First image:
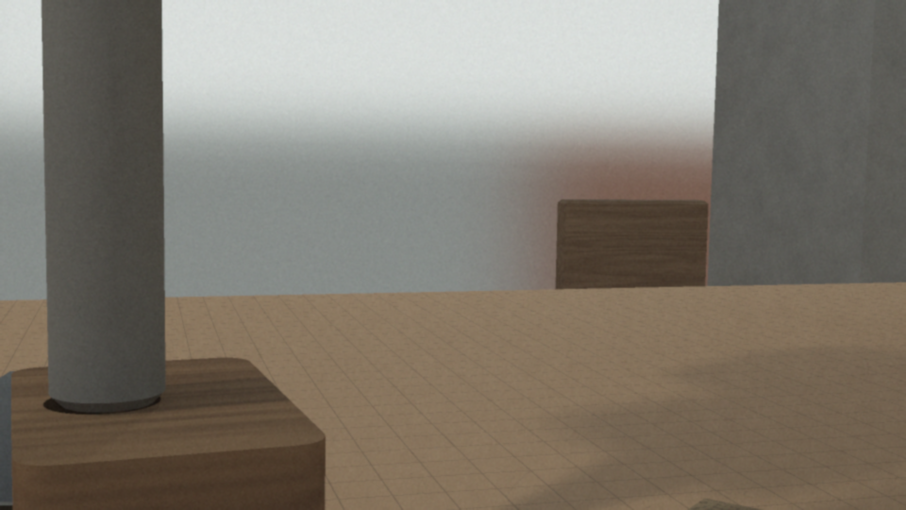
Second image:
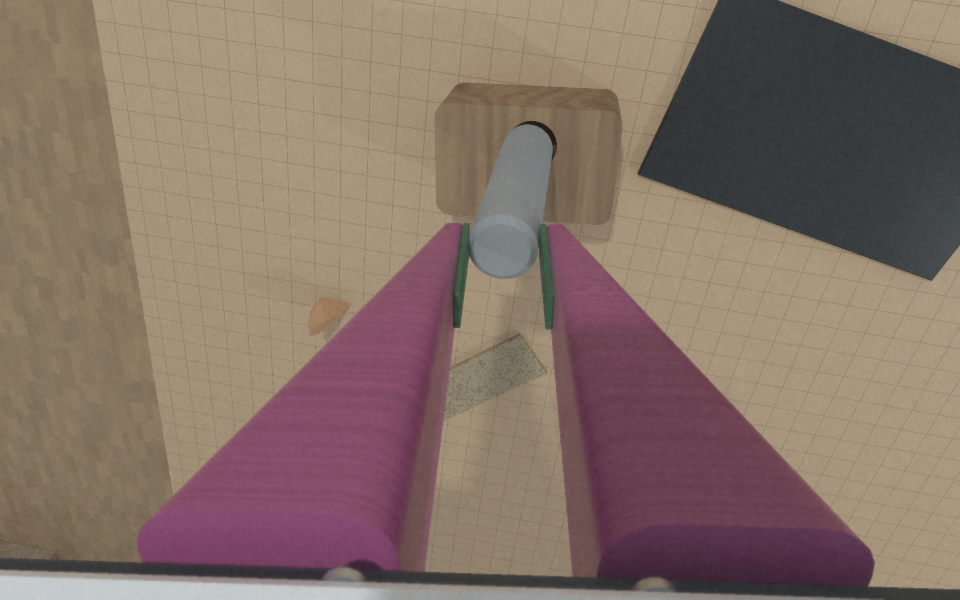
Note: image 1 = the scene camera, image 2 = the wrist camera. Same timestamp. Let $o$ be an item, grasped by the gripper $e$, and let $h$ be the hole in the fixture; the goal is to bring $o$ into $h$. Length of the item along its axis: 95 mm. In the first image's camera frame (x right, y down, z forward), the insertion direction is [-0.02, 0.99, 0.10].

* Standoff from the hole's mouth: 0.000 m
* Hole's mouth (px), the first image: (102, 401)
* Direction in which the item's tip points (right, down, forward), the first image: [-0.02, 0.99, 0.10]
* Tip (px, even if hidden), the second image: (527, 148)
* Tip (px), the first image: (108, 401)
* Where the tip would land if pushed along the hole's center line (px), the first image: (108, 402)
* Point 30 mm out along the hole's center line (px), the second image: (525, 170)
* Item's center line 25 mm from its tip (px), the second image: (522, 168)
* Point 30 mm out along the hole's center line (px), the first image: (100, 231)
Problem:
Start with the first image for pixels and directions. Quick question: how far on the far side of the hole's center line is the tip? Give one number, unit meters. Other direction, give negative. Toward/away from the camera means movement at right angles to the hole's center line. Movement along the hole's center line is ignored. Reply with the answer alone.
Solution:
-0.001
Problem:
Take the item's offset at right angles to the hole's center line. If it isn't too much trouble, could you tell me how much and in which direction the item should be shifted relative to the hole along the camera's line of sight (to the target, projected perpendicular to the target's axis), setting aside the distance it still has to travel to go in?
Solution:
1 mm away from the camera
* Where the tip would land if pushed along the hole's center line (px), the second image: (527, 147)
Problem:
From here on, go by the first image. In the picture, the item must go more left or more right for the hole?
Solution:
More left
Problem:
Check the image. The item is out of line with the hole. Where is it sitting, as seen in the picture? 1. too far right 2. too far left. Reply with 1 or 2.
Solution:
1
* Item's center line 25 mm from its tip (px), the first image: (106, 259)
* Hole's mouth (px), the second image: (531, 146)
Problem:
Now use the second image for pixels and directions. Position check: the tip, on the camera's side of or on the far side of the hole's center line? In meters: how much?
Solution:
0.001 m to the far side
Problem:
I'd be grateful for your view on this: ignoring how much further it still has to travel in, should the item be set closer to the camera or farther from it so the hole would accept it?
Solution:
closer
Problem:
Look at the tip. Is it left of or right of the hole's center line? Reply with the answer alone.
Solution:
Left
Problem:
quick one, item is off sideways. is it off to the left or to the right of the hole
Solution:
to the left
